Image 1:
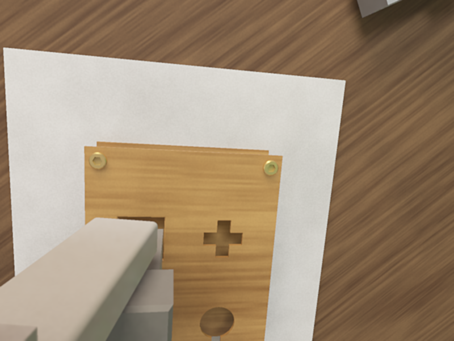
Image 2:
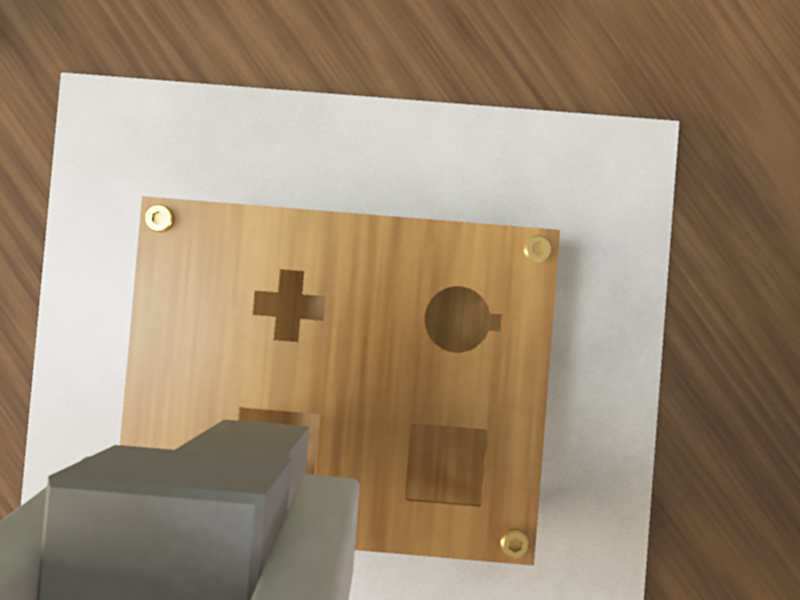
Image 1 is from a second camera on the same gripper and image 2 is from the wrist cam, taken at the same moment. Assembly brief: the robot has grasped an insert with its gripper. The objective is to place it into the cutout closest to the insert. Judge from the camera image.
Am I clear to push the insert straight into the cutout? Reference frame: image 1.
Yes. It's lined up and straight, so slide it straight in.
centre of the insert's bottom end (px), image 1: x=137, y=252
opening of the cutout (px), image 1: x=140, y=239
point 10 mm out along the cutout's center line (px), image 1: x=138, y=248
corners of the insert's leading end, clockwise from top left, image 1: x=111, y=228, x=163, y=229, x=161, y=274, x=111, y=275
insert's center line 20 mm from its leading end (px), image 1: x=130, y=278
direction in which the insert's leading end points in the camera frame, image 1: [-0.16, -0.18, 0.97]
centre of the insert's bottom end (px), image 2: x=263, y=465
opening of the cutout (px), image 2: x=276, y=450
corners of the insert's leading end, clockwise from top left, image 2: x=224, y=419, x=309, y=426, x=302, y=512, x=216, y=505
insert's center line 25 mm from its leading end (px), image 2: x=227, y=505
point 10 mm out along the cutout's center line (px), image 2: x=266, y=461
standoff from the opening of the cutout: 13.3 mm
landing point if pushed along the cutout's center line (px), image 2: x=276, y=450
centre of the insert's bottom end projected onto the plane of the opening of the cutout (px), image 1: x=140, y=239
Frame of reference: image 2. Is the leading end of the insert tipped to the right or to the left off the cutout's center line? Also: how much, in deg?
0.0°
